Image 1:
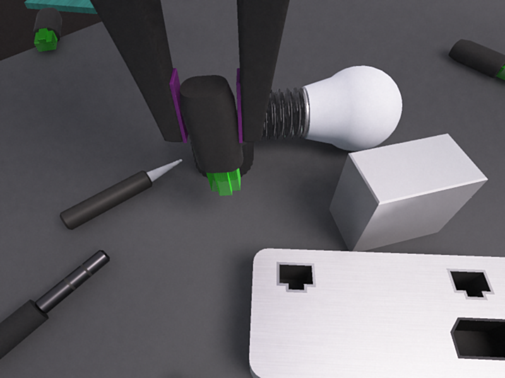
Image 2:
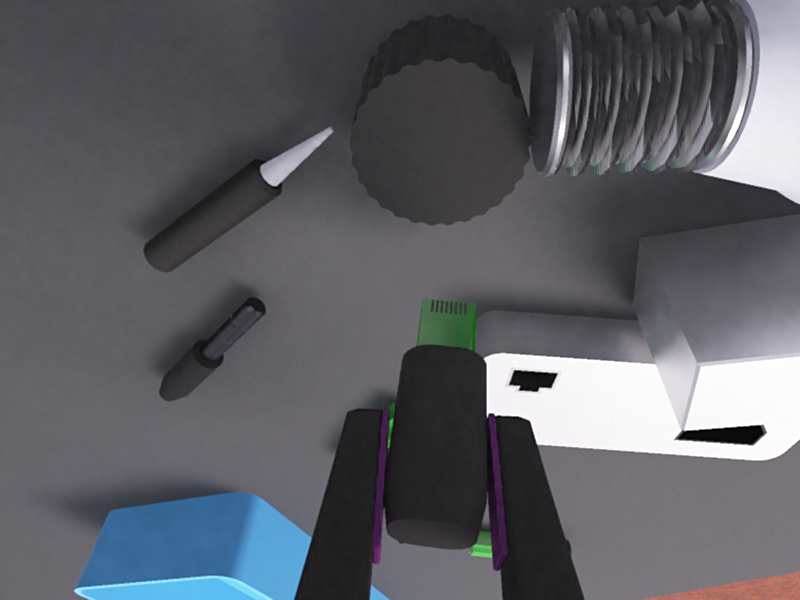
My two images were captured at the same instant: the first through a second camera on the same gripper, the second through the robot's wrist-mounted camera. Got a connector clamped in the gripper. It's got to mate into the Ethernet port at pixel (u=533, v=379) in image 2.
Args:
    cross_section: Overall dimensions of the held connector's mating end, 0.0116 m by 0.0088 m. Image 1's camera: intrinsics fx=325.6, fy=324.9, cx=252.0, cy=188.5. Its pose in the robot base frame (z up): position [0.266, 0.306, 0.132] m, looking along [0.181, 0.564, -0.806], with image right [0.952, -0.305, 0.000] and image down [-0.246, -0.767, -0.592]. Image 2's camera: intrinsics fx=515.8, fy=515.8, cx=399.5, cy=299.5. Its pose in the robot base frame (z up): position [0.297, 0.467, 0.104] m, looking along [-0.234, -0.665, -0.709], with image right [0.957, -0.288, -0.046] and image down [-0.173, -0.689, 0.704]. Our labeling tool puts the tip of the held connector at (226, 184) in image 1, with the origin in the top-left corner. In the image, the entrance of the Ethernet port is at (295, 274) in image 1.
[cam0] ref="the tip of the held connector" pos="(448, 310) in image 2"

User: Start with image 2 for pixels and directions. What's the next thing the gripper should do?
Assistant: Tilt the connector's tail end 4° to the right, pivoting on its tip. Turn it 2° clockwise, as seen from its tail end. Shift the connector 18.7 mm to the right and 39.9 mm further from the camera. Then slide it straight in.
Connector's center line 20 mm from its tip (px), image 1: (218, 152)
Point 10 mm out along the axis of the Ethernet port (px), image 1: (298, 263)
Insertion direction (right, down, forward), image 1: [0.00, 0.59, 0.81]
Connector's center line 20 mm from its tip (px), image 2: (442, 384)
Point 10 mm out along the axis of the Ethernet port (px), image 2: (538, 409)
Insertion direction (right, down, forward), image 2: [0.05, -0.70, 0.71]
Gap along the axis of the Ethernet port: 8.8 mm
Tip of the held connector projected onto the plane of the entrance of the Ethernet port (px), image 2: (447, 283)
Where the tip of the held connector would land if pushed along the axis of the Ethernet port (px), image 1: (227, 197)
